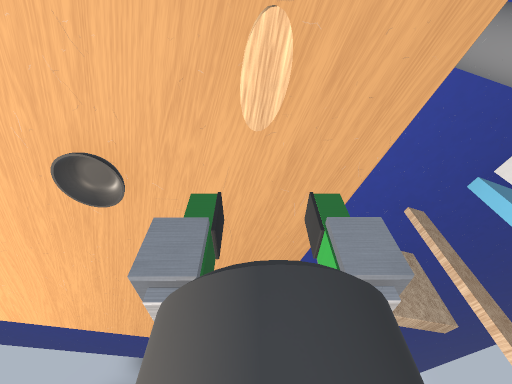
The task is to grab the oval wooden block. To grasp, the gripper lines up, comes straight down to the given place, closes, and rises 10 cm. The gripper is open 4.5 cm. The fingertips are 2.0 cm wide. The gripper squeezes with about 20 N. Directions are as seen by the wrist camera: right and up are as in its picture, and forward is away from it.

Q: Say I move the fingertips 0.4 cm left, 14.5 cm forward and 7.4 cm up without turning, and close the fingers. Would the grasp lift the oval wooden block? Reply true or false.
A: false

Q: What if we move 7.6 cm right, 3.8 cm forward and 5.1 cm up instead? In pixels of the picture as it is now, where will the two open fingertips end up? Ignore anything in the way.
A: [340, 130] and [404, 130]

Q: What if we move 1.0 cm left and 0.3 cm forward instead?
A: [206, 206] and [288, 205]

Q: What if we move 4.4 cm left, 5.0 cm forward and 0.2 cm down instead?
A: [173, 204] and [234, 204]

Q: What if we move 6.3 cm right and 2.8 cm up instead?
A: [339, 153] and [423, 153]

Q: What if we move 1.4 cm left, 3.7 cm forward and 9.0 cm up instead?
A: [210, 72] and [275, 73]

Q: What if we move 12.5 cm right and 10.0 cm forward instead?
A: [368, 200] and [414, 199]

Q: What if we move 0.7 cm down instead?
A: [222, 219] and [306, 219]

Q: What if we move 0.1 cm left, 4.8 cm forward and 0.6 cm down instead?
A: [230, 210] and [291, 210]
